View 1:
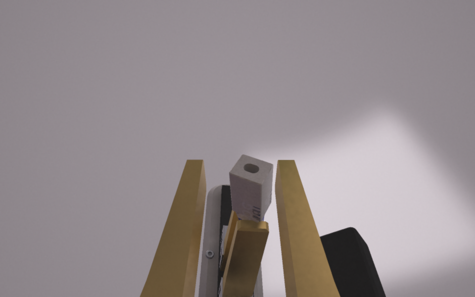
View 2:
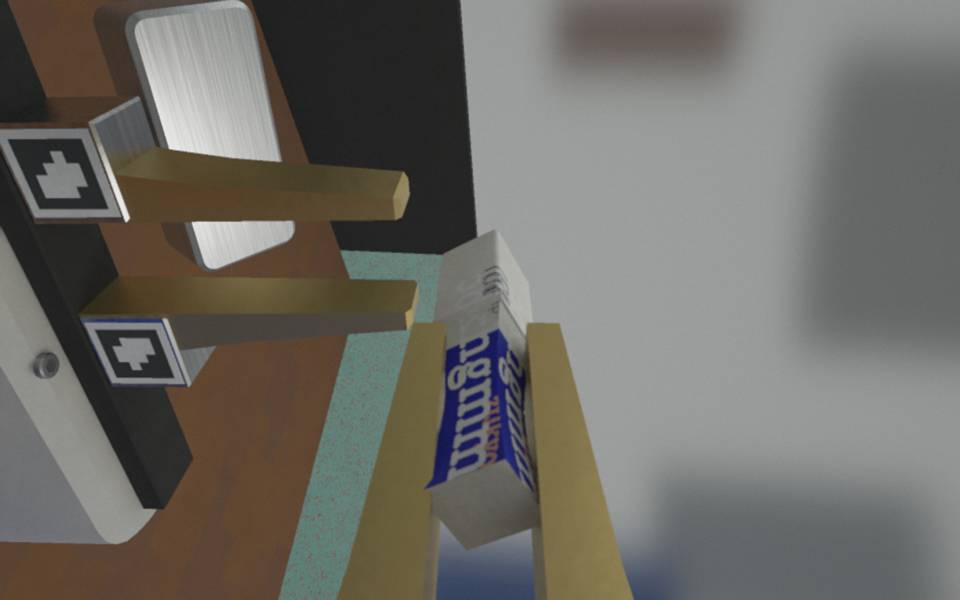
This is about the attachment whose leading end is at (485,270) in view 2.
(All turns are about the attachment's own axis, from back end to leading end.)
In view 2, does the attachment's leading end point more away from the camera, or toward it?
away
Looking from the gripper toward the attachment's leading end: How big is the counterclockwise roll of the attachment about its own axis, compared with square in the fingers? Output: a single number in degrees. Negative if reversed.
+28
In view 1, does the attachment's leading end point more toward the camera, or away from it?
toward
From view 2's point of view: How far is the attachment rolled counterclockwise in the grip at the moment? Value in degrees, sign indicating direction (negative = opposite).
+28
